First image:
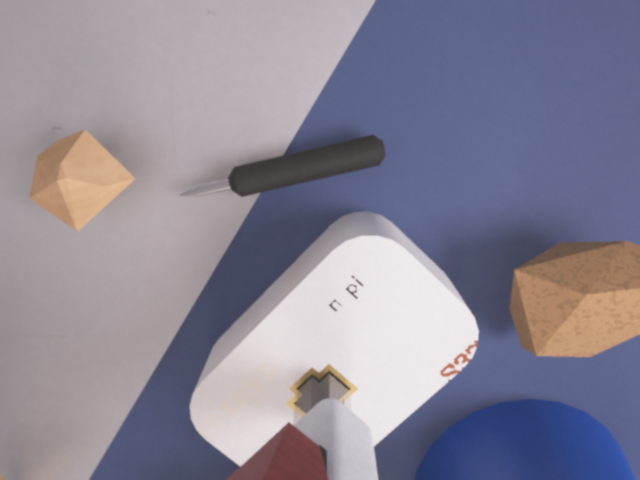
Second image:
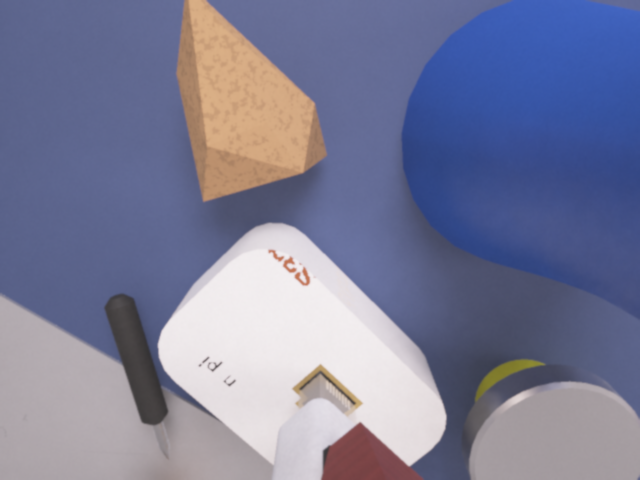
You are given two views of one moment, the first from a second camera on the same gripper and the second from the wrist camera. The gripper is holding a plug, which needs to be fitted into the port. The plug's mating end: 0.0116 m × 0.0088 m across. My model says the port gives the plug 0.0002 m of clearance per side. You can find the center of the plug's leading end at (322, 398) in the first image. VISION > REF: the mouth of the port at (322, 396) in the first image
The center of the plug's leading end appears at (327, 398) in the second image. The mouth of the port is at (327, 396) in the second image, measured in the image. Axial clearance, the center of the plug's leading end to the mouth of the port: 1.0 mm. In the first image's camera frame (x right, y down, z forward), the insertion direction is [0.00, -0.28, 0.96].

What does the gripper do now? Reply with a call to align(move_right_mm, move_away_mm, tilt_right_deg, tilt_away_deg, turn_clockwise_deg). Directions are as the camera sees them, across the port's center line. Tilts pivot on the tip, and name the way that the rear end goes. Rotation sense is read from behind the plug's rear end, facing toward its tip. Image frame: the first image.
align(0.0, 0.1, 0, 0, 0)
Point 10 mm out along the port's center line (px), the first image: (321, 422)
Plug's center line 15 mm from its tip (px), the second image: (327, 440)
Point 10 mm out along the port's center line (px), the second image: (327, 422)
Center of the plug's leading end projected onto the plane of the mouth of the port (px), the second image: (327, 395)
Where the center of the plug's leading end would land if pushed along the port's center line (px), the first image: (322, 395)
